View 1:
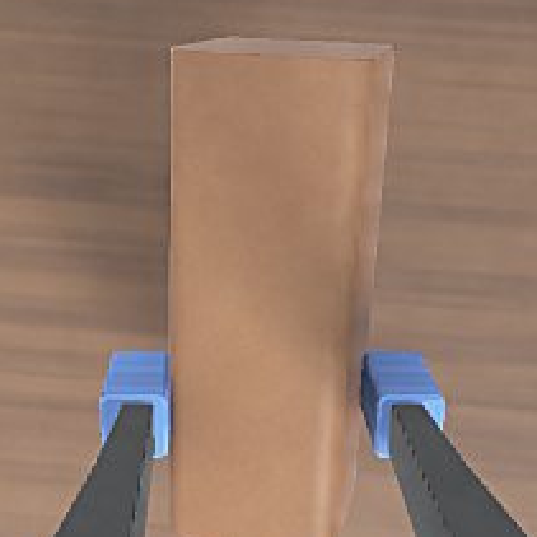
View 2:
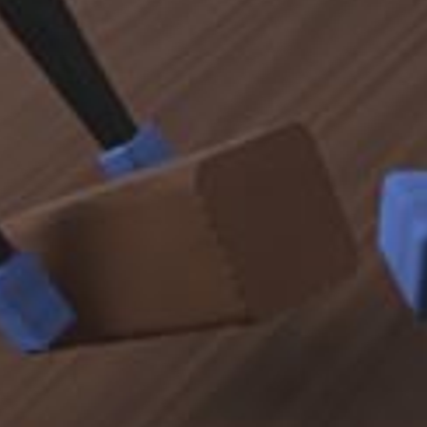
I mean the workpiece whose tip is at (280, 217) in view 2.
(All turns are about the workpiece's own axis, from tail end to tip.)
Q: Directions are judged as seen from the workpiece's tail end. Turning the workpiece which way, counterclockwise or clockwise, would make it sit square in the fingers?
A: Clockwise
